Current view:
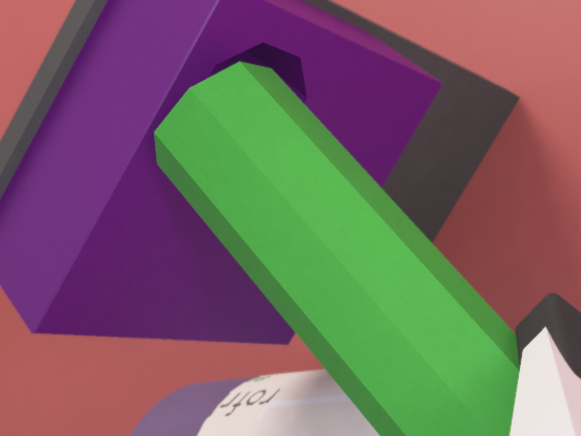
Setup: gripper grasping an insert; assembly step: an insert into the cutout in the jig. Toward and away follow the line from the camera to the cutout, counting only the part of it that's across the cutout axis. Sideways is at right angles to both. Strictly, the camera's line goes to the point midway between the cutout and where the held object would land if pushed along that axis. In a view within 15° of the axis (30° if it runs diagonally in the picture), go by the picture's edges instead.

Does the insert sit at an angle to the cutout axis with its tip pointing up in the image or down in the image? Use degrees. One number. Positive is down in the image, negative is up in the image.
-6
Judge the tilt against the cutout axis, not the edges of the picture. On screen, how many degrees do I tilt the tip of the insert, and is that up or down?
6°, down
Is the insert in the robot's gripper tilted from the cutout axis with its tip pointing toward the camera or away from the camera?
toward
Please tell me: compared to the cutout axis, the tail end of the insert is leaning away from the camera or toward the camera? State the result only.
away
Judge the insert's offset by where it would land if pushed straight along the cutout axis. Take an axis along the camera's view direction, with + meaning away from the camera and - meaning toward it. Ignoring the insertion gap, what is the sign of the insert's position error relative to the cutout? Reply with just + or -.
-
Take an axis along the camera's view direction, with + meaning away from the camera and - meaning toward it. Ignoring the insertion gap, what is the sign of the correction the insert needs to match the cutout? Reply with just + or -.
+
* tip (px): [215, 115]
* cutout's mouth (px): [250, 105]
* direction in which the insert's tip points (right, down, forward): [-0.67, -0.68, 0.31]
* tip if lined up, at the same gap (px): [267, 119]
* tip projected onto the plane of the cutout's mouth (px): [198, 100]
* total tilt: 20°
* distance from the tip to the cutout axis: 10.4 mm
